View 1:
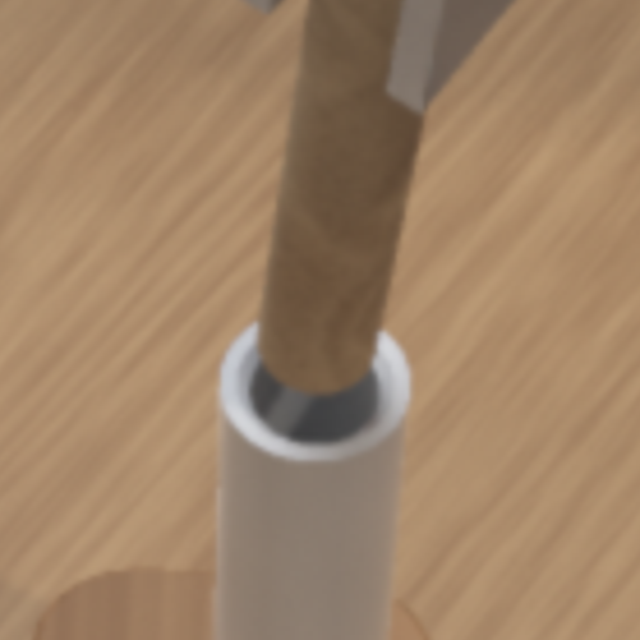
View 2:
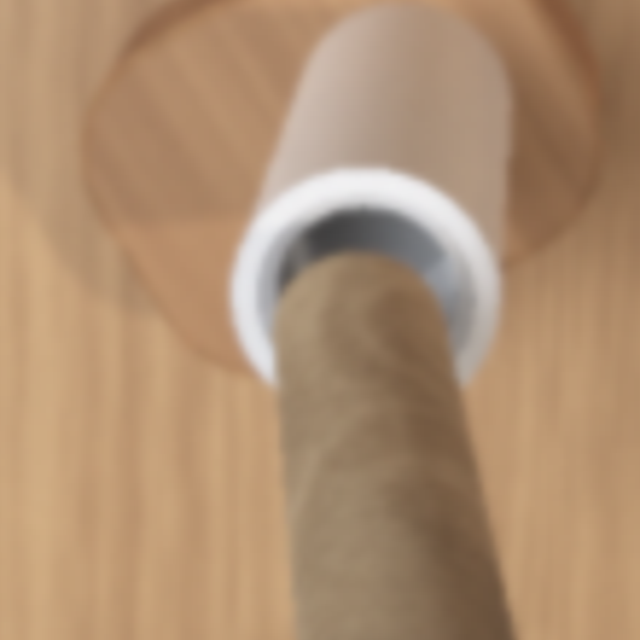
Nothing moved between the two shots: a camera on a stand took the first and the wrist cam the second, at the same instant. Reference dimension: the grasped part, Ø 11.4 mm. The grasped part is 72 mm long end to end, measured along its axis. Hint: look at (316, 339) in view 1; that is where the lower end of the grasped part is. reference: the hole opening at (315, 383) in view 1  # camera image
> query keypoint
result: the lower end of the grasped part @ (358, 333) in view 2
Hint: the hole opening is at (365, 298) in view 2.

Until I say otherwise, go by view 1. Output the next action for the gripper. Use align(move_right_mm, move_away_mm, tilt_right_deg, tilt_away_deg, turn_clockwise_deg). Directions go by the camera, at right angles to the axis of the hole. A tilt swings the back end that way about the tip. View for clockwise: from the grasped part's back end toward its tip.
align(0.1, 0.1, -4, 8, 0)

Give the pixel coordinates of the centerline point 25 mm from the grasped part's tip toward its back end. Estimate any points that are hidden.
(341, 201)

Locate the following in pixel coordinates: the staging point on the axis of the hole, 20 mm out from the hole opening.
(322, 251)

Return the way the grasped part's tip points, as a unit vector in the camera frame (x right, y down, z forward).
[-0.04, 0.35, 0.94]

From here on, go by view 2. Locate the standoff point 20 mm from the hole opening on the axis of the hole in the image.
(344, 398)

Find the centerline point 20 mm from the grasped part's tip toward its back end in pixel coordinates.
(378, 467)

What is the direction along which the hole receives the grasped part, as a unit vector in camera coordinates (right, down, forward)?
[0.13, -0.23, 0.97]

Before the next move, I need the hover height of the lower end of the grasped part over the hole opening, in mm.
7.0

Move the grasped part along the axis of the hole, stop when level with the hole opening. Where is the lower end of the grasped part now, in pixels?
(365, 300)

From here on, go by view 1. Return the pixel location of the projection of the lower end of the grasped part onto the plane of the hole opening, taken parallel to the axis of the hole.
(314, 384)
